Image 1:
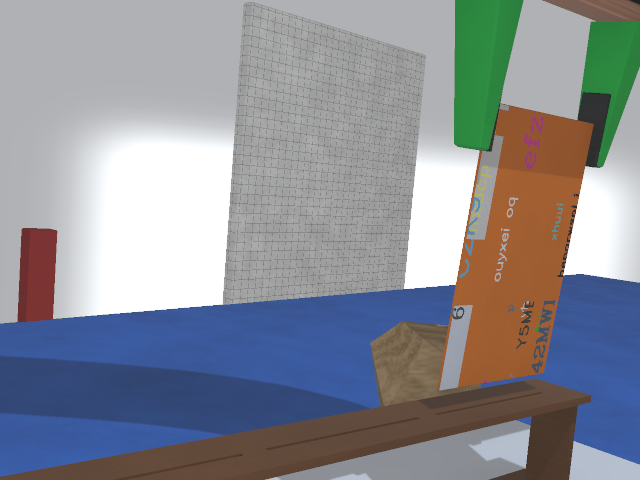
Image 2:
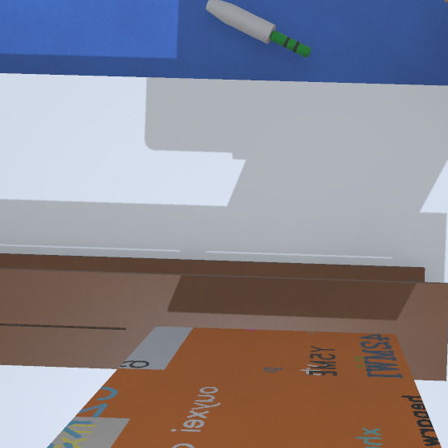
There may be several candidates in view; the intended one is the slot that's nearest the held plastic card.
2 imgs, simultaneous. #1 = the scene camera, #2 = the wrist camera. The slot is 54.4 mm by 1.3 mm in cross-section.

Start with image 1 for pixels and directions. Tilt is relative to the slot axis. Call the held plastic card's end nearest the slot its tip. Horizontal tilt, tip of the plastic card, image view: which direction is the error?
Left
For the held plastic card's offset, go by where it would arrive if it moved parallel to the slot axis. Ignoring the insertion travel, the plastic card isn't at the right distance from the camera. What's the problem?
It's too far from the camera.
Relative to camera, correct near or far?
Near
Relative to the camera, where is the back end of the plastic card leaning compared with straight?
Toward the camera
